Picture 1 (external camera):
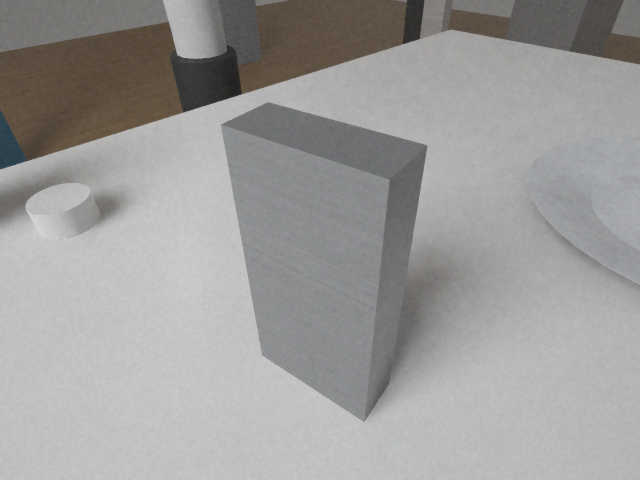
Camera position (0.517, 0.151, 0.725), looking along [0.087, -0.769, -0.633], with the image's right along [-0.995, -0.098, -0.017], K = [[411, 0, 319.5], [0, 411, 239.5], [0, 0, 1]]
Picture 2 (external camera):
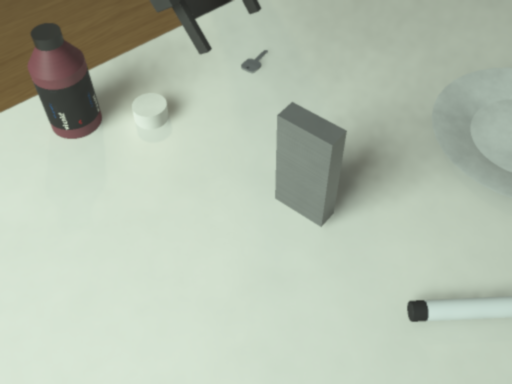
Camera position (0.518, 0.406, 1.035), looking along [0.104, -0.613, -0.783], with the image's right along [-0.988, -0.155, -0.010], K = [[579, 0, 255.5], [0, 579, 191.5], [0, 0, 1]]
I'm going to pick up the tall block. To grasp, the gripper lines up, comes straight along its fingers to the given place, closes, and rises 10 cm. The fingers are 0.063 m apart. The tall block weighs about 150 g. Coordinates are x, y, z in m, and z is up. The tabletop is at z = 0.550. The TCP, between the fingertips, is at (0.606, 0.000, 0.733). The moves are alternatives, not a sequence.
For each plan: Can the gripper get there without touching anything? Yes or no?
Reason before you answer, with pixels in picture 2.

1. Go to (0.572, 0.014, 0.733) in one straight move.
Path of the gripper's tip: (231, 31) to (267, 45)
Height above the table: 0.183 m to 0.183 m
Nothing is in the way.
Answer: Yes

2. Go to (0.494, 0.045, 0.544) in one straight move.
Path of the gripper's tip: (231, 31) to (337, 219)
Height above the table: 0.183 m to -0.006 m
After 0.184 m, the body of the gripper hits the tall block at (277, 115).
Answer: No

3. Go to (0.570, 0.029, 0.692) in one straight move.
Path of the gripper's tip: (231, 31) to (268, 94)
Height above the table: 0.183 m to 0.142 m
Nothing is in the way.
Answer: Yes

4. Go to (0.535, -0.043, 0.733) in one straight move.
Path of the gripper's tip: (231, 31) to (318, 9)
Height above the table: 0.183 m to 0.183 m
Nothing is in the way.
Answer: Yes
